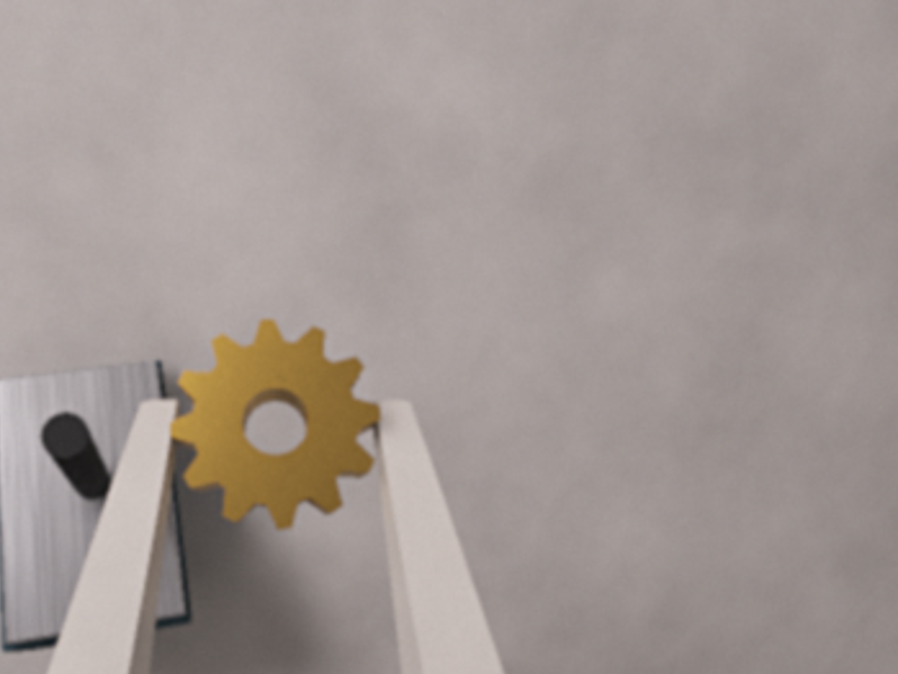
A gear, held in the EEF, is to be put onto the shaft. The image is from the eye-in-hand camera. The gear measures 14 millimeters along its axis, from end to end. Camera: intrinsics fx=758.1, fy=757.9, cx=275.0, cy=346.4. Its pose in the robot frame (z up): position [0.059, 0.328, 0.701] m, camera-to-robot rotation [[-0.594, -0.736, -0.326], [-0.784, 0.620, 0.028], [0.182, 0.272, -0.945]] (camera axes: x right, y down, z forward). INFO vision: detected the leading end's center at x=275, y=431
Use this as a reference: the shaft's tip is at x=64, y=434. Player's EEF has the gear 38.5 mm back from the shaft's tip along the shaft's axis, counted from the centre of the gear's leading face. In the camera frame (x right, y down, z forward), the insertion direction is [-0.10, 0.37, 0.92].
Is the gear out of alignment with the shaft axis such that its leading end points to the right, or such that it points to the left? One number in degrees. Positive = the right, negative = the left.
6
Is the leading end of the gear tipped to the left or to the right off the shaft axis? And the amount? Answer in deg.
Right, 6°
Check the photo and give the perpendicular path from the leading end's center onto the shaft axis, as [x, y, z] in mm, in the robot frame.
[33.4, 28.4, -9.5]
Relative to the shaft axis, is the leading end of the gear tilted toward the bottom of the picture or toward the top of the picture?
Up
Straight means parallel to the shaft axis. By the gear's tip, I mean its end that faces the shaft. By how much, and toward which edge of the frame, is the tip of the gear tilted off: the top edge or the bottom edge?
8° toward the top edge
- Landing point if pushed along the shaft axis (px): x=257, y=475
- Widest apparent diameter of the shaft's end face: 49 px
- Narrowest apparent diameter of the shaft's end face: 45 px
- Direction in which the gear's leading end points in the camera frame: [0.00, 0.23, 0.97]
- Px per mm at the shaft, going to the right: 4.5
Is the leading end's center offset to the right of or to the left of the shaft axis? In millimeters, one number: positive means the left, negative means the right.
-44.1
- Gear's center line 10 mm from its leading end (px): x=275, y=423
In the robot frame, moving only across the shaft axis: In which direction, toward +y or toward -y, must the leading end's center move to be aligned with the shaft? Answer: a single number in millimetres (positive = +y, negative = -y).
28.4
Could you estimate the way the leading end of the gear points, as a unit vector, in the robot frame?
[-0.49, 0.17, -0.85]
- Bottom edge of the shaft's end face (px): x=62, y=457
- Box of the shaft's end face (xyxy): [40, 412, 88, 457]
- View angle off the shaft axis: 18°
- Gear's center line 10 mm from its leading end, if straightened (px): x=281, y=415
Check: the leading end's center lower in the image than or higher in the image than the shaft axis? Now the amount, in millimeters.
Lower, 8.4 mm
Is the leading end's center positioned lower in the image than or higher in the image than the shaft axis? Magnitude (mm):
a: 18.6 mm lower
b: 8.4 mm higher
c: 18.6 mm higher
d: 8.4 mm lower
d
